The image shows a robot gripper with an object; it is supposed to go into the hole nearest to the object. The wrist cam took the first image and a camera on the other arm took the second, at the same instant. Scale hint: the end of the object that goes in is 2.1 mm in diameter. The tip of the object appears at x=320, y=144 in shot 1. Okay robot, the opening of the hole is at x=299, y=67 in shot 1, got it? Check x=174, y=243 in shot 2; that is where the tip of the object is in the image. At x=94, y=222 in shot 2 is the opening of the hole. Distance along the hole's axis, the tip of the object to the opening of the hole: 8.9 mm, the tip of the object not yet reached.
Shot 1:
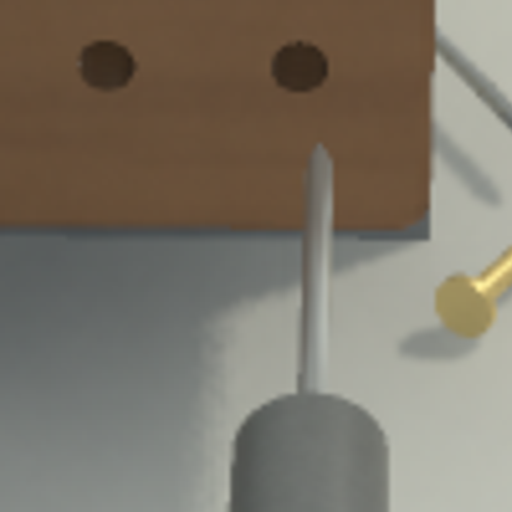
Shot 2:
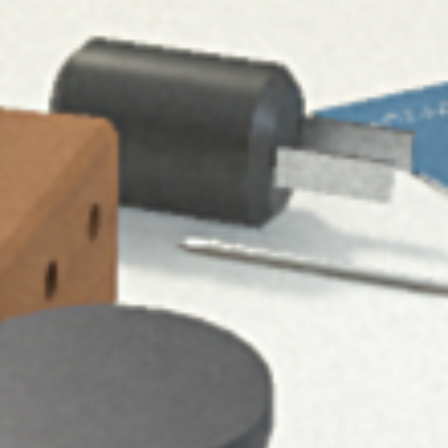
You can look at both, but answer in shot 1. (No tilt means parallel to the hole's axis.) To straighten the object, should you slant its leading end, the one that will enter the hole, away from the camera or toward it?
away
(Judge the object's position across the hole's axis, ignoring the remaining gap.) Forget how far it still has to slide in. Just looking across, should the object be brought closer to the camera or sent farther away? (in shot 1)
closer
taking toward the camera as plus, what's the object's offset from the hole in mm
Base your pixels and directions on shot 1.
-2.1 mm
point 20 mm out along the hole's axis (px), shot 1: x=293, y=190
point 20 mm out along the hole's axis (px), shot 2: x=266, y=245
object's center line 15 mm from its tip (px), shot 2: x=303, y=265
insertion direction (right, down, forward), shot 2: [-0.97, -0.15, 0.19]
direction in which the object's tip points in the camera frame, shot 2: [-0.97, -0.18, 0.17]
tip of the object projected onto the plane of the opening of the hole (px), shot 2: x=98, y=233
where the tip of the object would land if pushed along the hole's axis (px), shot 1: x=321, y=91
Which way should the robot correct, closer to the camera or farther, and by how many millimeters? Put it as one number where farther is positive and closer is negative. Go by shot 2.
-2.5 mm
